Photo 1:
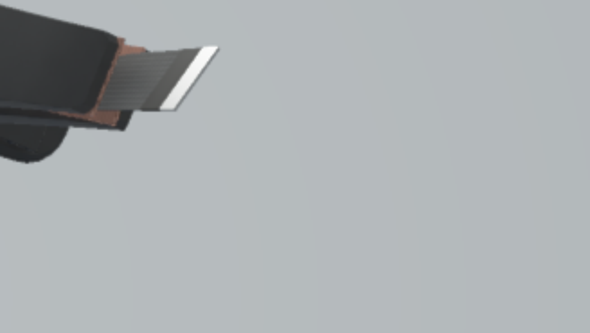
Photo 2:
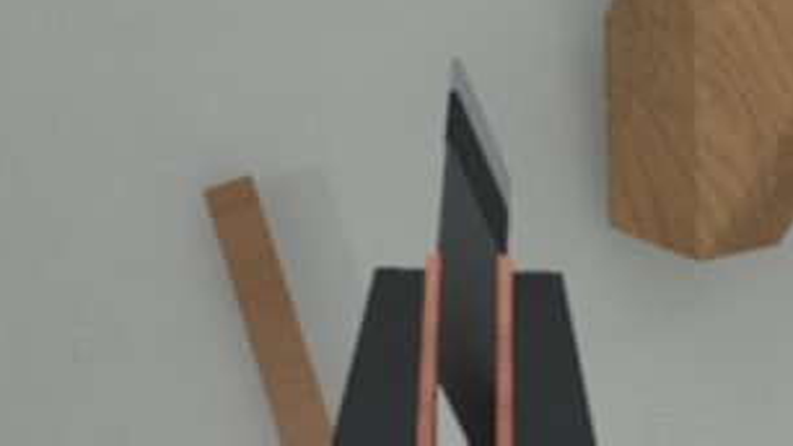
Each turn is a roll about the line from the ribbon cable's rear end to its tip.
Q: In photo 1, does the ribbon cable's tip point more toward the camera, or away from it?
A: Toward

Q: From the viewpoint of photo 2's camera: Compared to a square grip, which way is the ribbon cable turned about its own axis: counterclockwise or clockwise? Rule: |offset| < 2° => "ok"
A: Counterclockwise

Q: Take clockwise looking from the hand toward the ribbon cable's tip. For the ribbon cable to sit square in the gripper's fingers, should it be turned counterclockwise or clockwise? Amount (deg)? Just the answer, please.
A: 19° clockwise
